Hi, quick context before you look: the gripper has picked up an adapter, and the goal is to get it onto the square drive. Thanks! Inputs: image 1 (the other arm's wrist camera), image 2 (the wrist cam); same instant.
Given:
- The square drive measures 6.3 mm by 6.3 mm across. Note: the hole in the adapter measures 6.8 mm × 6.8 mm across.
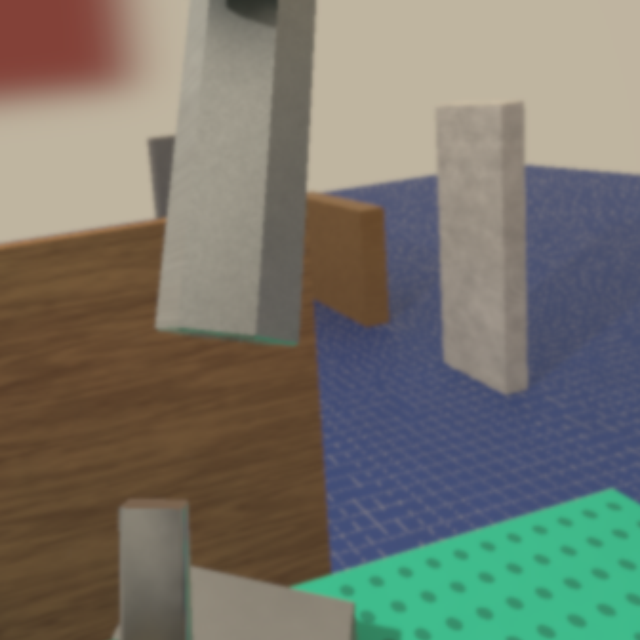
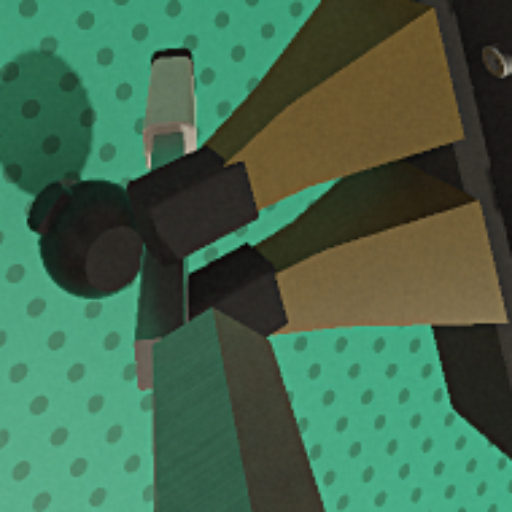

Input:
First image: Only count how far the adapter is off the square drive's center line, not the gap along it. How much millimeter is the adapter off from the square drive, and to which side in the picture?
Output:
7.6 mm to the right
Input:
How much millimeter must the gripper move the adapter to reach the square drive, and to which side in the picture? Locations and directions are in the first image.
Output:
7.6 mm to the left
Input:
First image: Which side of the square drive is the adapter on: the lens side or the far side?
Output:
the lens side
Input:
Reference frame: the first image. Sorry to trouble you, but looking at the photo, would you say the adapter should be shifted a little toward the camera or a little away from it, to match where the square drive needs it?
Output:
away
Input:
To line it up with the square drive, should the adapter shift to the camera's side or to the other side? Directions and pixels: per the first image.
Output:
the other side
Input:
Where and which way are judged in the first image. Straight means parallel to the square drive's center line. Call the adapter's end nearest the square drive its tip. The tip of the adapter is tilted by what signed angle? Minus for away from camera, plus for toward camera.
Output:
-4°
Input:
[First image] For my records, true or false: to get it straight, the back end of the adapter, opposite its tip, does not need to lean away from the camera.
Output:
False
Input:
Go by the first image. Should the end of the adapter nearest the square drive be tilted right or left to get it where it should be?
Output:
right
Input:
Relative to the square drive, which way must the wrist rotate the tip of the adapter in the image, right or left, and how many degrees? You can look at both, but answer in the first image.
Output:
Right, 8 degrees
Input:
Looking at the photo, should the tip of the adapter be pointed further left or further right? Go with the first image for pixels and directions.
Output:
It should be pointed further right.
